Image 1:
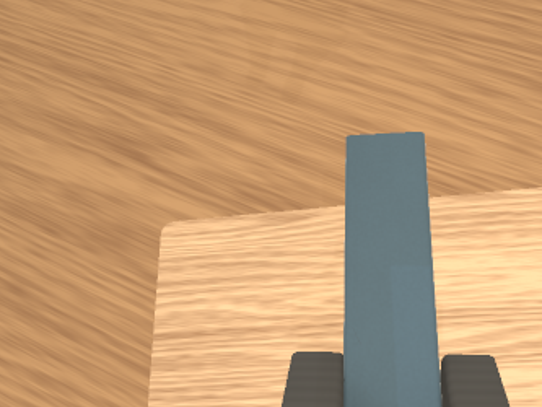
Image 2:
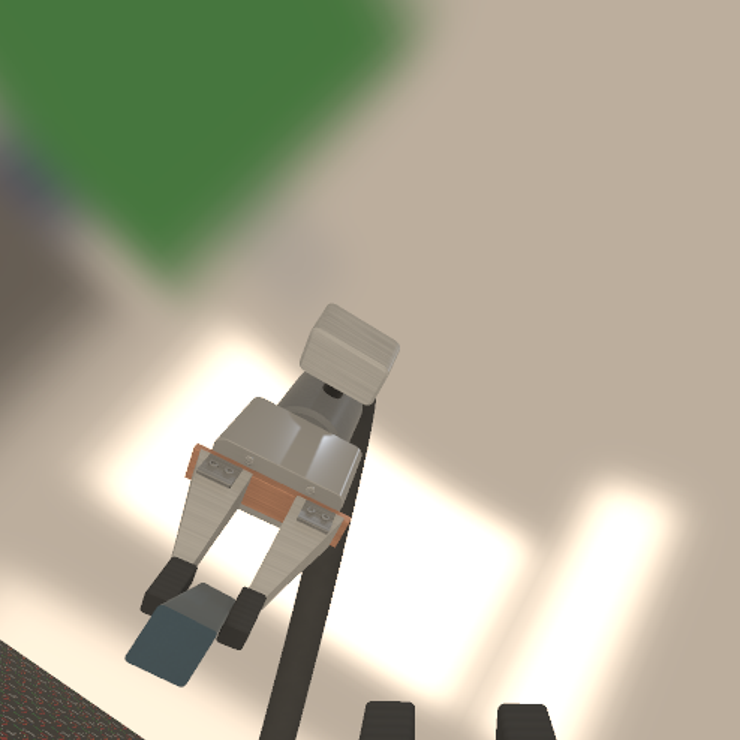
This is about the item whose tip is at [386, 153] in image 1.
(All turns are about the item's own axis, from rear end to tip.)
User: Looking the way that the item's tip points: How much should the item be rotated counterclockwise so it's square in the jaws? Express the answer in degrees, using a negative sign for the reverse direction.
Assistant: -5.5
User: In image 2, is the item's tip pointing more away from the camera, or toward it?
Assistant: toward
